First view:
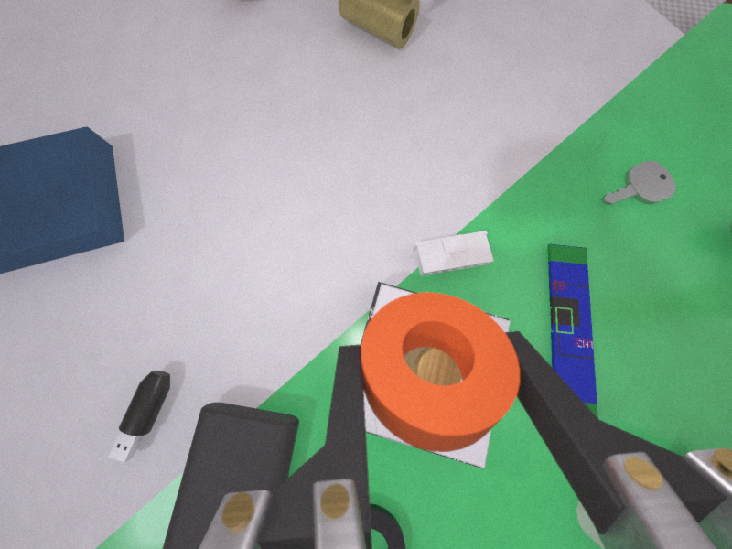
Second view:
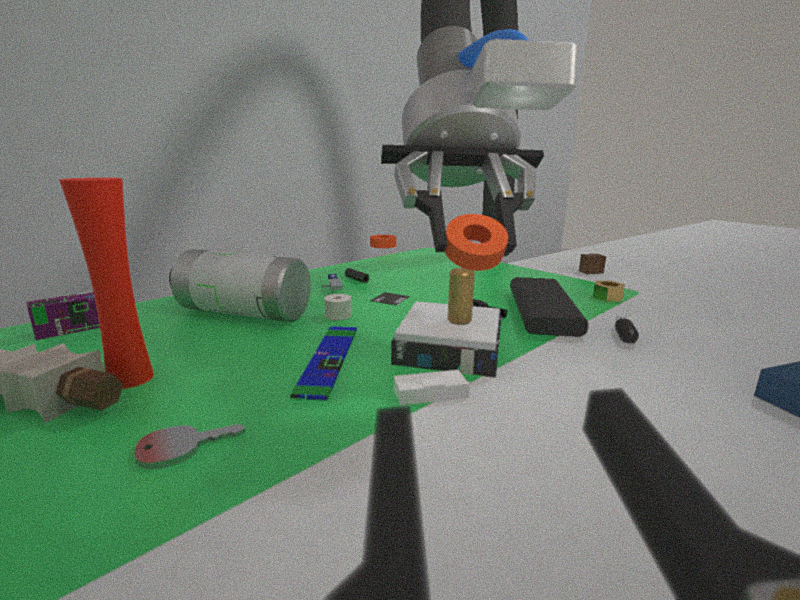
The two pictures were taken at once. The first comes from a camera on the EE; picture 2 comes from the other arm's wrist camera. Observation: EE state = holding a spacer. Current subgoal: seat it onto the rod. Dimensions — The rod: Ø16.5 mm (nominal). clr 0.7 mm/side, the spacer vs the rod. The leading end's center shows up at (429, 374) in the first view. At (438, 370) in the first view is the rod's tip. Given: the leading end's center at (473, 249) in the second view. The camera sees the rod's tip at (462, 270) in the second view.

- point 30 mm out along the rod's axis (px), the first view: (473, 384)
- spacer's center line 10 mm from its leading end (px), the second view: (476, 237)
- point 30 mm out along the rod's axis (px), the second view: (464, 224)
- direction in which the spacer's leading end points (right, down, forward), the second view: [-0.06, 0.65, 0.76]
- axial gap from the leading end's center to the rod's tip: 14.0 mm
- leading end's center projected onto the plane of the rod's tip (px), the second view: (472, 270)
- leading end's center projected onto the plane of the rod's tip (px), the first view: (419, 369)
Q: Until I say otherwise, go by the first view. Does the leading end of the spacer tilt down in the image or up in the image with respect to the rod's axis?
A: down
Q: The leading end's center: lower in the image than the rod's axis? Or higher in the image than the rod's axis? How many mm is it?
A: higher, 0.3 mm
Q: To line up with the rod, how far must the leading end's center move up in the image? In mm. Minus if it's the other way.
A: -0.3
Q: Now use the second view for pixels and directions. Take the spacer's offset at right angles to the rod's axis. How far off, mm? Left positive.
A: -6.3 mm
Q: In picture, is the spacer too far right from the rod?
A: Yes
